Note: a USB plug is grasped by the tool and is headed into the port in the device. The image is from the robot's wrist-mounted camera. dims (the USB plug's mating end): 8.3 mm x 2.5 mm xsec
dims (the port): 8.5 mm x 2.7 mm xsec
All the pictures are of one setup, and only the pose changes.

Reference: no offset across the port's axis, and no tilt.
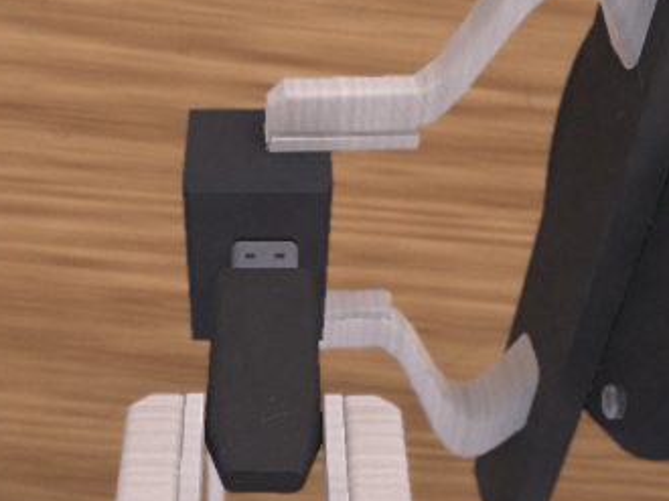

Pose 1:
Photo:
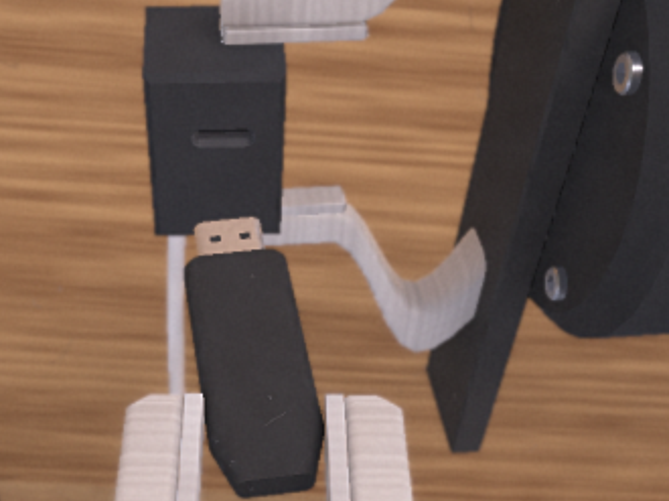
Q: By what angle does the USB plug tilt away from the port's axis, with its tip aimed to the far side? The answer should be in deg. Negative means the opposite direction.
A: -5

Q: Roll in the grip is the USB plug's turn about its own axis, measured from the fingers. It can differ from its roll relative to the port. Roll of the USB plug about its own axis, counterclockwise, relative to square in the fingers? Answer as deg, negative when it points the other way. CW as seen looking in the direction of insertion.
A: 0

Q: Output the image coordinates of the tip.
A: [226, 225]

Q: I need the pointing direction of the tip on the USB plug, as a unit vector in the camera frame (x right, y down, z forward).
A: [-0.14, -0.81, 0.57]

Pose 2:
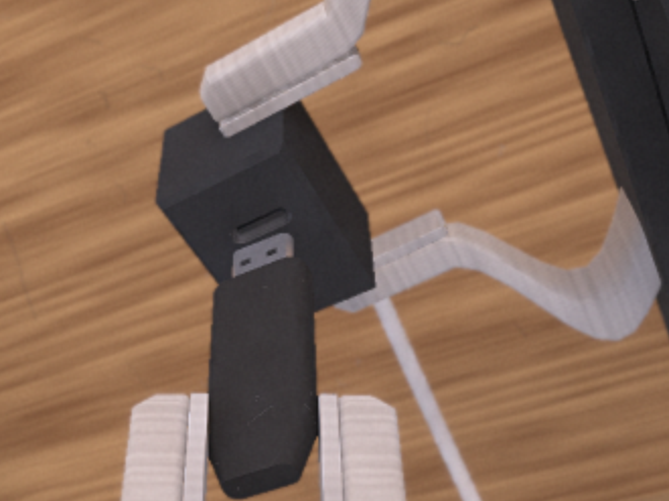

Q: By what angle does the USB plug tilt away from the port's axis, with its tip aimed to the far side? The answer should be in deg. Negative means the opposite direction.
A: 0

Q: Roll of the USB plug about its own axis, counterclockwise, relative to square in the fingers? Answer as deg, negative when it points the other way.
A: 26

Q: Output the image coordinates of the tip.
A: [263, 247]

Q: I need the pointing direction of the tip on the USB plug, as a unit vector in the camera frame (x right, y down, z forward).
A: [0.02, -0.74, 0.67]

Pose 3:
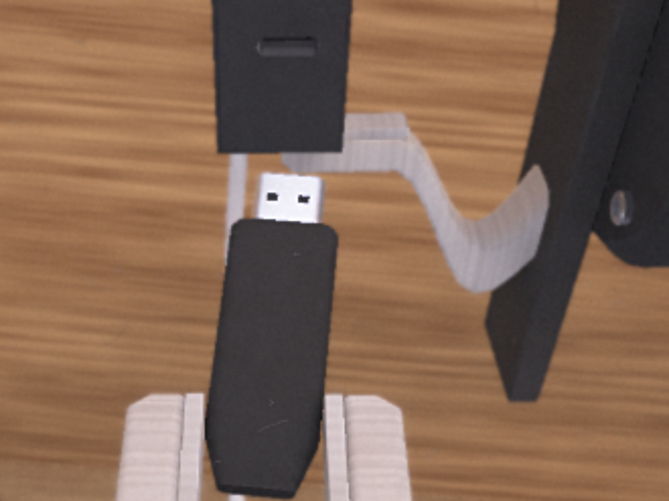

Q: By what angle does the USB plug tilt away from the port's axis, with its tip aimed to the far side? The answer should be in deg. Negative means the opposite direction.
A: -22

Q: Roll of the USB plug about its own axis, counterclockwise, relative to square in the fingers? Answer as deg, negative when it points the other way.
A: 1

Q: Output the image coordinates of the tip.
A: [290, 179]

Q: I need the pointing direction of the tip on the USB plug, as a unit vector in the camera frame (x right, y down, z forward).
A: [0.11, -0.94, 0.33]

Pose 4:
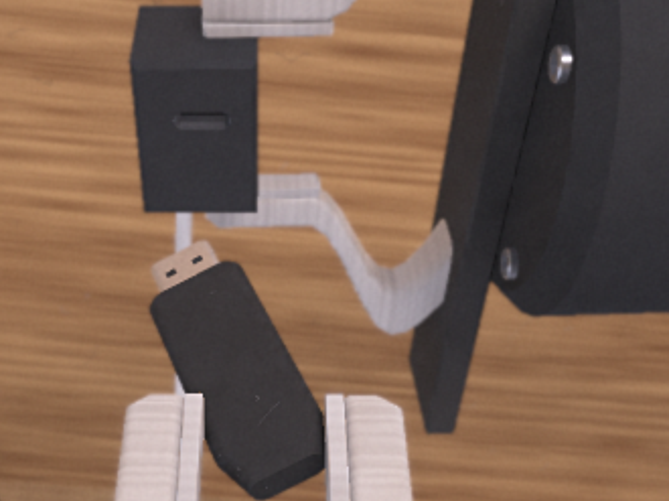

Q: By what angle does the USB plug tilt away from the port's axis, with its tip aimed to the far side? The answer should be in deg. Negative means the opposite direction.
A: 3

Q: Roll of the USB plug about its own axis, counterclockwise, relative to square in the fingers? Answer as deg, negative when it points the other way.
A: 19

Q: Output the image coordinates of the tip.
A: [180, 257]

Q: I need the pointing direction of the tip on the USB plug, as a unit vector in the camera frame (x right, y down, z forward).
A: [-0.32, -0.69, 0.65]

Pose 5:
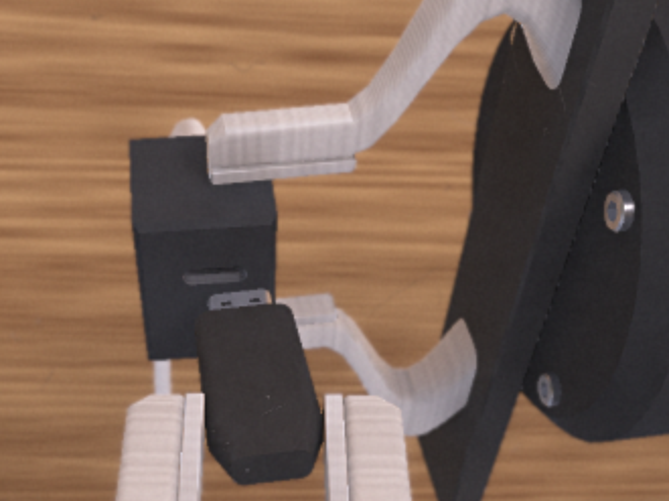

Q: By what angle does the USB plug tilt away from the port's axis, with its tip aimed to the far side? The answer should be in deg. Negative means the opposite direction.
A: 20

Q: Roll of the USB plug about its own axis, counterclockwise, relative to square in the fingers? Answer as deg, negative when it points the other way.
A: 4

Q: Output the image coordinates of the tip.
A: [239, 299]

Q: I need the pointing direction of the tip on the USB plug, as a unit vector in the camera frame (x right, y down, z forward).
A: [-0.08, -0.54, 0.84]
